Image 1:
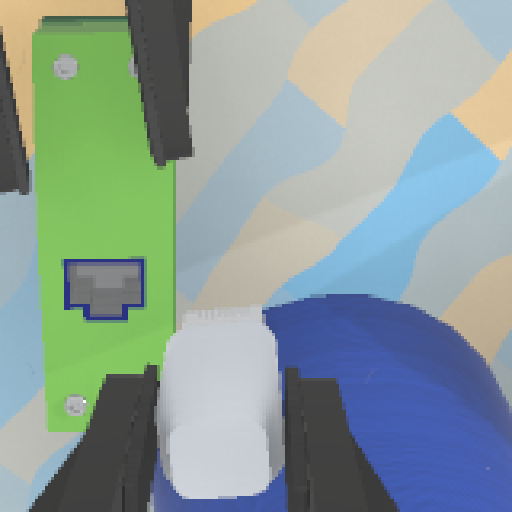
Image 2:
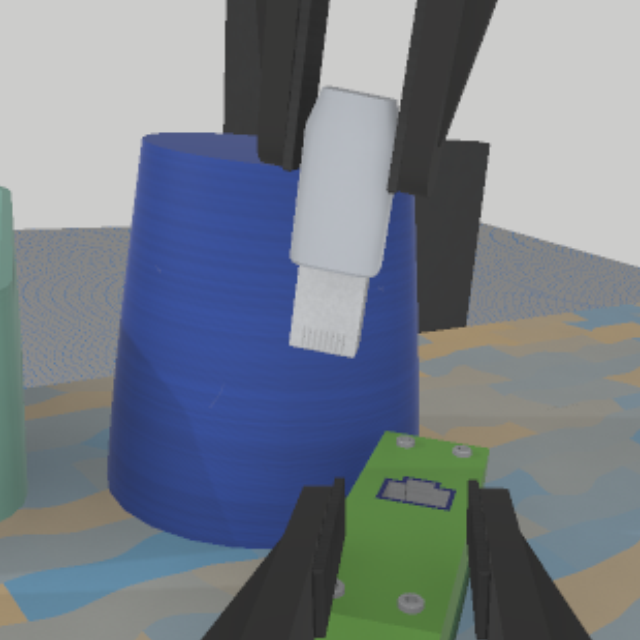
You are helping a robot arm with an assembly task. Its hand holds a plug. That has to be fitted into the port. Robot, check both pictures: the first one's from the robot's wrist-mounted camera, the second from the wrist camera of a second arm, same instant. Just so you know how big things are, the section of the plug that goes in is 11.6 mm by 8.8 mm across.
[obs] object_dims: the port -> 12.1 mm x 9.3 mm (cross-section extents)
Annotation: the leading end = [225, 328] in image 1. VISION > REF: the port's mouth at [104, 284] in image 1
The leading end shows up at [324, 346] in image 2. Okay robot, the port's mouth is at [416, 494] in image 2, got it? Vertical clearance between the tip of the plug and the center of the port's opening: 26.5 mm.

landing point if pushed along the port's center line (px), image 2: [315, 480]
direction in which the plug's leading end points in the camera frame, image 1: [-0.01, -0.35, 0.94]
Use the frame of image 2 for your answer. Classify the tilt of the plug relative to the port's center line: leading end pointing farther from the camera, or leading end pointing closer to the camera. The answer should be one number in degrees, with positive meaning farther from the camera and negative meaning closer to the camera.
0.7
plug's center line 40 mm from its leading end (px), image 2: [357, 111]
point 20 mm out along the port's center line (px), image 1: [98, 325]
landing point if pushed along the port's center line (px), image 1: [217, 273]
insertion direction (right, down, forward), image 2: [-0.11, 0.91, 0.39]
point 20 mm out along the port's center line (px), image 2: [428, 395]
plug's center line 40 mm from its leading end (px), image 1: [219, 449]
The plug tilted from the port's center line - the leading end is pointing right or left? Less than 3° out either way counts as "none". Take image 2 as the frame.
left
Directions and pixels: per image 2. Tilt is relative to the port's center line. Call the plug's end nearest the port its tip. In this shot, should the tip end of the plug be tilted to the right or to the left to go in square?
It should be tilted to the right.
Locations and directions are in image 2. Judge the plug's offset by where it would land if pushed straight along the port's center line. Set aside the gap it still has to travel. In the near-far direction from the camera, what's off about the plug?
It's too far from the camera.
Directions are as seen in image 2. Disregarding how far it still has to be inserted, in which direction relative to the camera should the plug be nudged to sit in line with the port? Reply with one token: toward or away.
toward
